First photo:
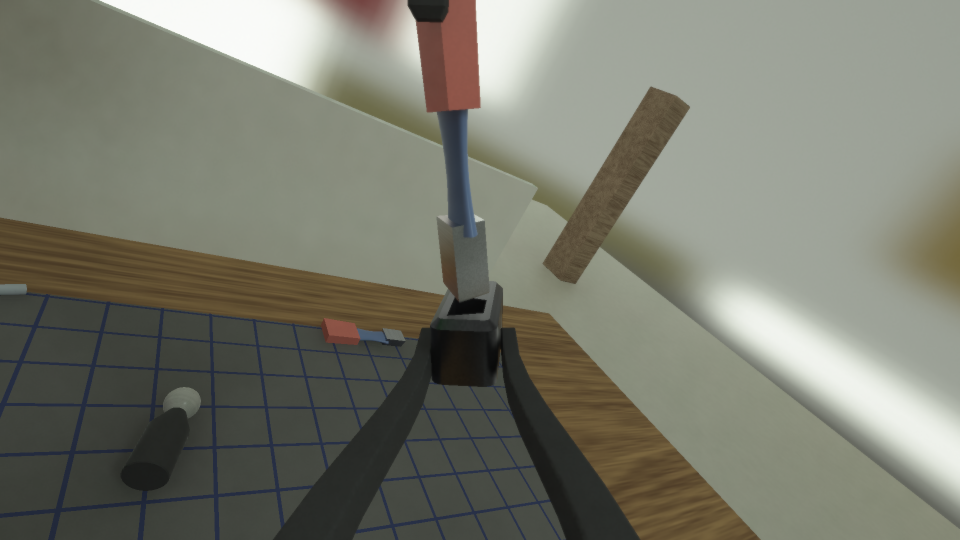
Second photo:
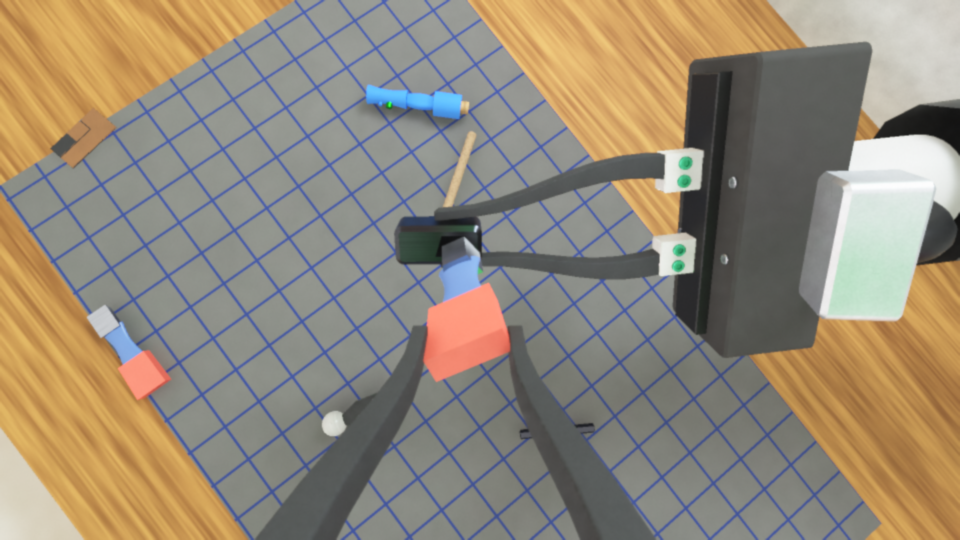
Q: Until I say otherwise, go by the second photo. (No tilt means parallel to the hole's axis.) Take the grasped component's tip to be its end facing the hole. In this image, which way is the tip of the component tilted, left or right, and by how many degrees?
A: Left, 3 degrees
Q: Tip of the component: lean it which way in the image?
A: Right
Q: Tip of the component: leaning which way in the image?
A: Left
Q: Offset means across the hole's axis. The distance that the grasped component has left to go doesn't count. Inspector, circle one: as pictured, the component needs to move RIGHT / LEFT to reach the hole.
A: Left
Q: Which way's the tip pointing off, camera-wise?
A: Toward the camera.
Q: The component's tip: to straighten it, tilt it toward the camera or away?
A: Away, by 4°.
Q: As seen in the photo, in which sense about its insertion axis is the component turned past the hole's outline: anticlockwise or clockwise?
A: anticlockwise
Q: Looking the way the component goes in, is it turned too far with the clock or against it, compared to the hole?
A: Against it
